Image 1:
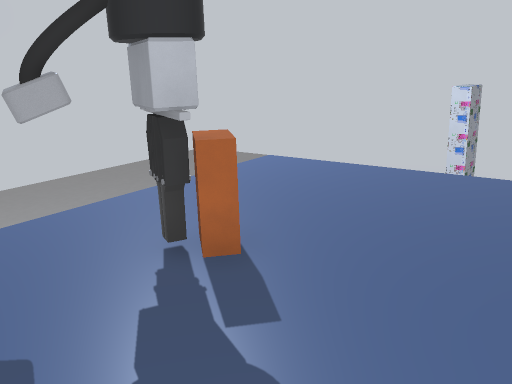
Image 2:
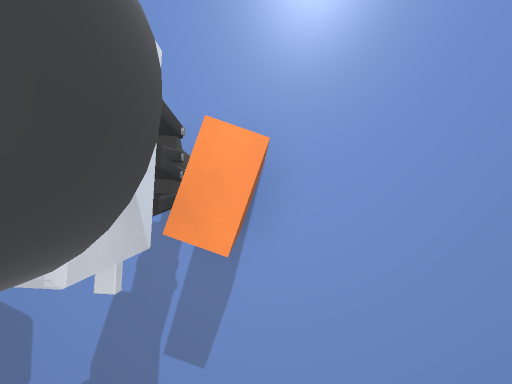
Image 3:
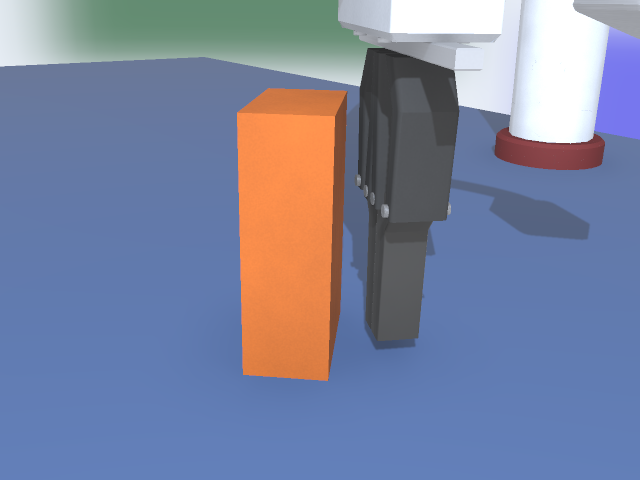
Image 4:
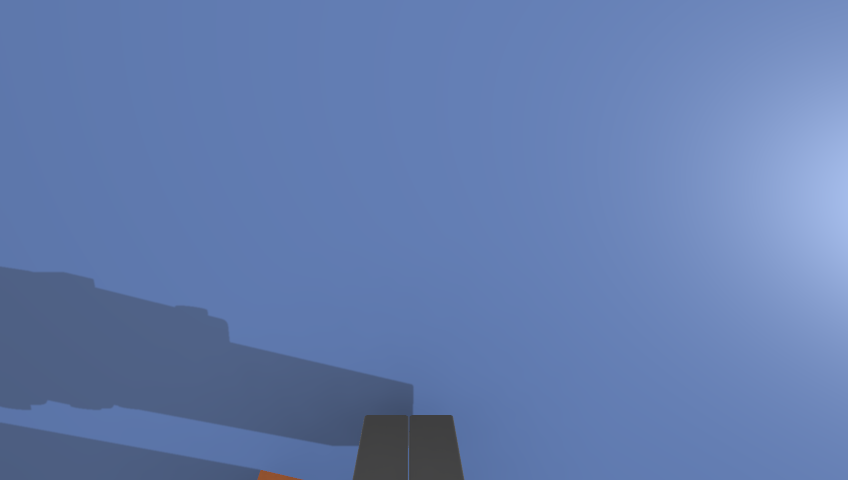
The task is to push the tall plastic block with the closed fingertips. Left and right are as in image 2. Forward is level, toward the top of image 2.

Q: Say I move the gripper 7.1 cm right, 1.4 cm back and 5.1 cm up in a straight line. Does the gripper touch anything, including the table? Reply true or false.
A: true
